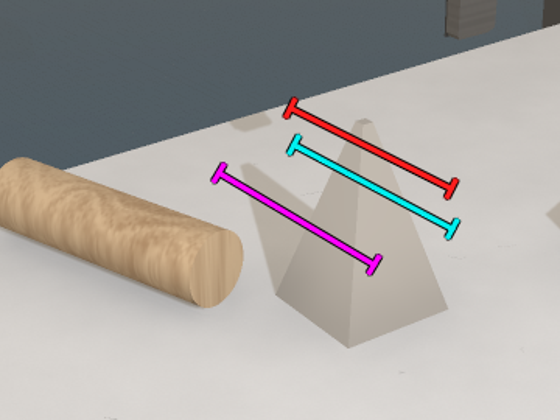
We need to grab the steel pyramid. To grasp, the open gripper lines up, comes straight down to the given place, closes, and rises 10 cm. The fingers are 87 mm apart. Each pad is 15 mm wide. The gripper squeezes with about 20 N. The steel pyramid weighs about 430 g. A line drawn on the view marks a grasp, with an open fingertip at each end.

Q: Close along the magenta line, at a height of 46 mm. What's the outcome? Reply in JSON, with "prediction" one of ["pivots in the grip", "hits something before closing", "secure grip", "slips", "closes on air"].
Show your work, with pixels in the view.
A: Open fingertips: (218, 172) and (374, 264)
Way in: clear.
Between the pads: nothing. They close 14 mm to the side of it.
Answer: {"prediction": "closes on air"}
